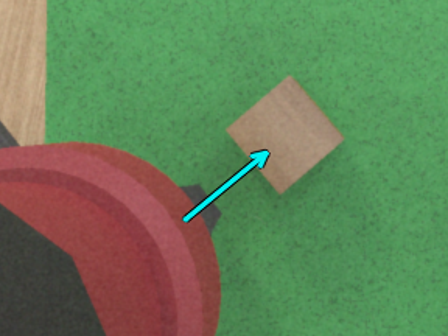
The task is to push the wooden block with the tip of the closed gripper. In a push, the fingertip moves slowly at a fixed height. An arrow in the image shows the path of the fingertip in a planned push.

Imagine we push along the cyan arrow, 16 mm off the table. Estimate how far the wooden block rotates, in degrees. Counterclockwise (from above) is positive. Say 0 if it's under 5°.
0
